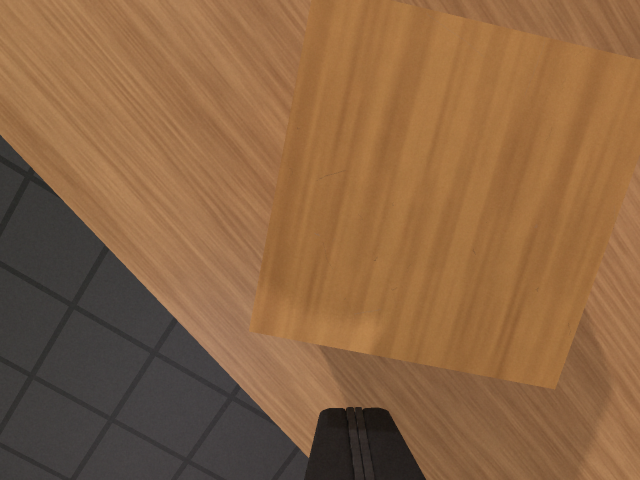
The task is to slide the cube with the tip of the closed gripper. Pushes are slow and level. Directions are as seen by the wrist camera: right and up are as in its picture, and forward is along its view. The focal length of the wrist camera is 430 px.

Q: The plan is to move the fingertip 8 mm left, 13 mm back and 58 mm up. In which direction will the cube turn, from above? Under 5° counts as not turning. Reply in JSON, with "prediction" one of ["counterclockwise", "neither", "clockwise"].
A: {"prediction": "clockwise"}

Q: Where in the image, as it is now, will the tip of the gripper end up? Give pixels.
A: (321, 179)

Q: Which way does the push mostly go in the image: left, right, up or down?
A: up

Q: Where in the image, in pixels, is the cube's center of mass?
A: (410, 189)

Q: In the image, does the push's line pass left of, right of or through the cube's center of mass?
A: Left of it

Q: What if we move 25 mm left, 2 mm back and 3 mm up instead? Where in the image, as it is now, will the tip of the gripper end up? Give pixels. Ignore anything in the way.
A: (256, 407)

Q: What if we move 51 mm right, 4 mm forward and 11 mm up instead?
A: (545, 366)
